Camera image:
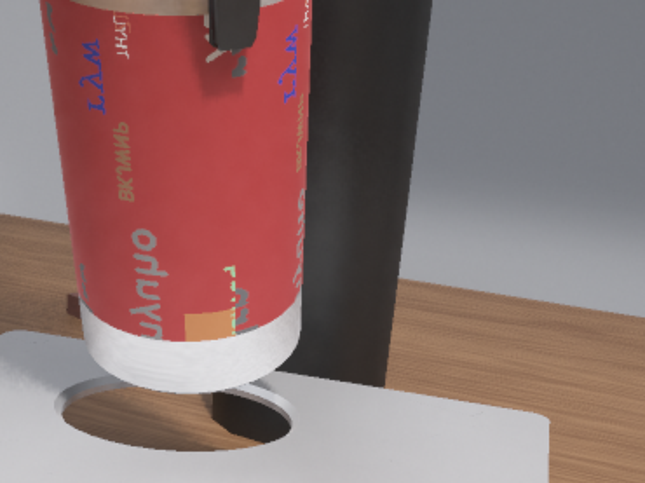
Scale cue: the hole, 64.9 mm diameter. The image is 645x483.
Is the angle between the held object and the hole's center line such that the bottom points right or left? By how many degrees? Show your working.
Bottom at (193, 332)
50 mm back along its center line: (185, 164)
If it were straight, that would be at (205, 145)
The difference has a component of 18.3 px left
At about 4.0 px/mm, that's 18.3 / 4.0 = 4.6 mm
Its top leans asin(4.6 / 50) = 5° that way, so its bottom points right
Answer: right, 5 degrees

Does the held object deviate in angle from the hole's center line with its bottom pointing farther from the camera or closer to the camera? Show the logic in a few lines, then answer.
If it were straight, the held object would be seen about 76° from end-on
It's seen about 55° from end-on
Its top leans 76 - 55 = 21° closer to the camera, so its bottom points farther from the camera
Answer: farther

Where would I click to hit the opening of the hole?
(179, 407)

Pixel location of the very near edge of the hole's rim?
(175, 448)

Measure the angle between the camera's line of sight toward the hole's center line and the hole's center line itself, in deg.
71 degrees

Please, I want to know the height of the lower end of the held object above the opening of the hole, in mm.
22.4 mm

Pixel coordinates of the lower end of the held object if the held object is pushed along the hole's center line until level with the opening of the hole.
(188, 409)

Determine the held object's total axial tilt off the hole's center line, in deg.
21 degrees
